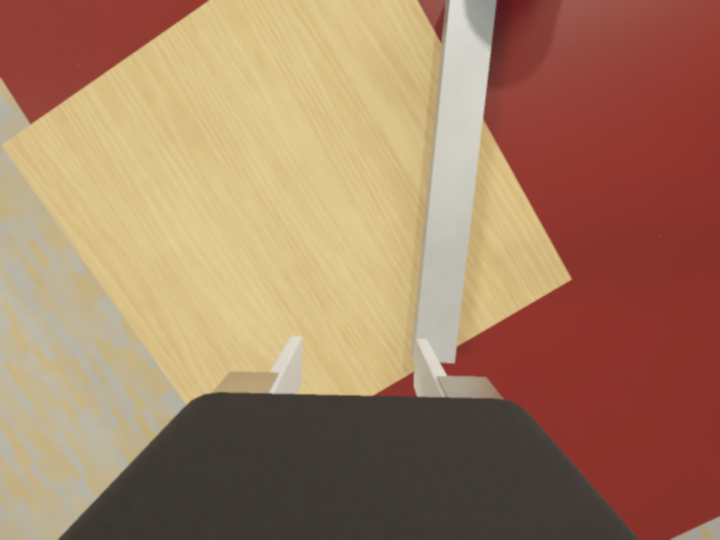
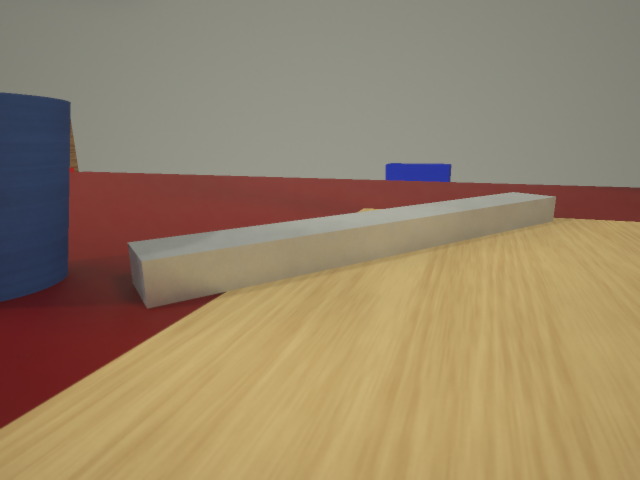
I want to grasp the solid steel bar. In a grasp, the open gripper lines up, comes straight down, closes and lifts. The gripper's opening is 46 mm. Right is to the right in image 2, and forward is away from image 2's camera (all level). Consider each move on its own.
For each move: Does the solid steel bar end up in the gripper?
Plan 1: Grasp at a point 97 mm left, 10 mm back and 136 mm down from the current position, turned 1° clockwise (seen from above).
No
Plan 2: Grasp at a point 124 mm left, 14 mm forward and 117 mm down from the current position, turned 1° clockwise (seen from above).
No
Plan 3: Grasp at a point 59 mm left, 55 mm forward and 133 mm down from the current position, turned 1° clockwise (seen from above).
No
